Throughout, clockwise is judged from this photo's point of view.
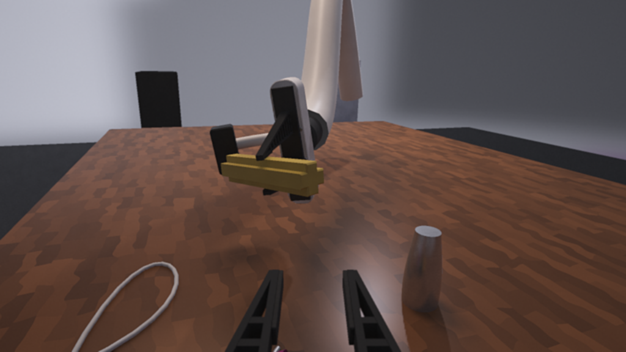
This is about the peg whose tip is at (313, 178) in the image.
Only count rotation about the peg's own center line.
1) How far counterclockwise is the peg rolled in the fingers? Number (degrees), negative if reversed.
-8
